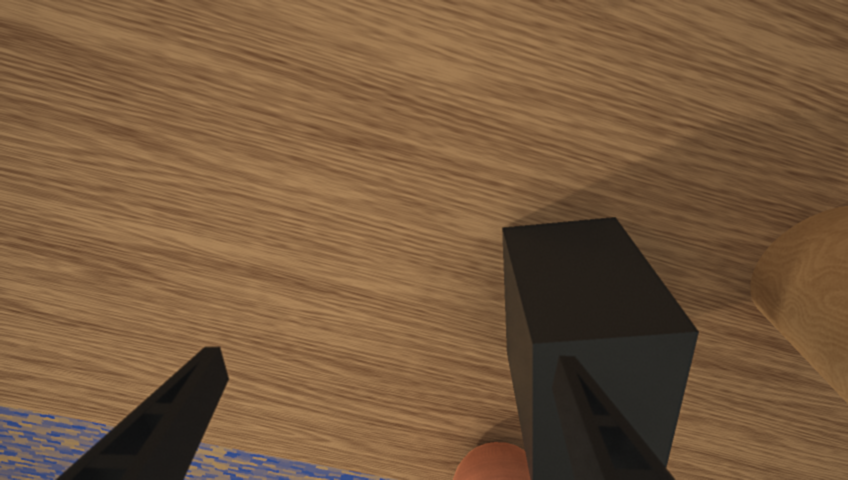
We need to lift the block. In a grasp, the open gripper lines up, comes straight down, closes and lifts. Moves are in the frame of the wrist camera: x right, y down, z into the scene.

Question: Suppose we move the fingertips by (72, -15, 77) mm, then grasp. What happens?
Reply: It's held firmly, and lifts cleanly.

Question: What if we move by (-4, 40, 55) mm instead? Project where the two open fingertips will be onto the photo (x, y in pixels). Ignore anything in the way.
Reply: (279, 433) and (500, 439)

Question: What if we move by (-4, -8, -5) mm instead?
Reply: (198, 334) and (544, 343)

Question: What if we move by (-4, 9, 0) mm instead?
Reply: (206, 399) and (537, 408)

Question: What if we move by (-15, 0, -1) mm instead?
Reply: (162, 364) and (493, 372)

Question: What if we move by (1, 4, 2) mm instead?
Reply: (232, 376) and (556, 384)
